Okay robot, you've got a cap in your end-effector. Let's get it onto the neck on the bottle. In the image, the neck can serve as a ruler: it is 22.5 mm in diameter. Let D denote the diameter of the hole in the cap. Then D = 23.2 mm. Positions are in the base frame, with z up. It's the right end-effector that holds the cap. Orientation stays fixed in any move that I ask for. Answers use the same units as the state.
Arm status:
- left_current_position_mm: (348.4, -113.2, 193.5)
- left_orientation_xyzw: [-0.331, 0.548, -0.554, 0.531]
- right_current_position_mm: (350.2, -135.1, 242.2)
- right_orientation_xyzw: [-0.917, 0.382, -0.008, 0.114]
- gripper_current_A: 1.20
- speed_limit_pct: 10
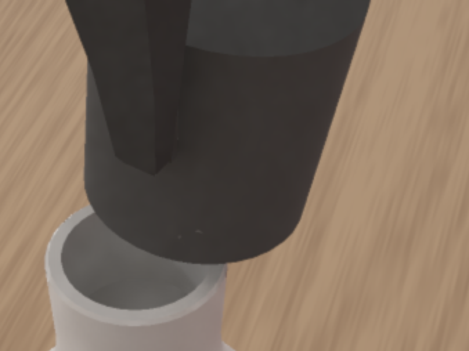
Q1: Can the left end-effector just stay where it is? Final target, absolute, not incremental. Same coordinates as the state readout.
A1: (348.4, -113.2, 193.5)
